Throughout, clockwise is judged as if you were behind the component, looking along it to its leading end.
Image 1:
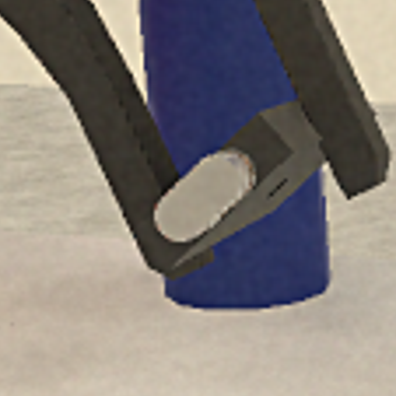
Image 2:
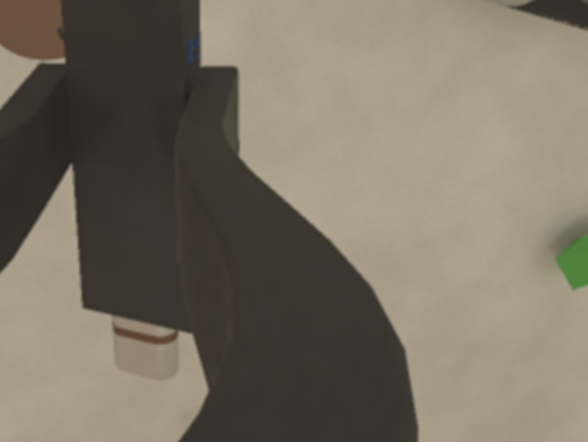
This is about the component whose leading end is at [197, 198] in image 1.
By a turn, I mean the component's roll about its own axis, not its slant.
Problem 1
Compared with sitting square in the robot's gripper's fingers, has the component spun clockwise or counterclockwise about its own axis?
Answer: Clockwise
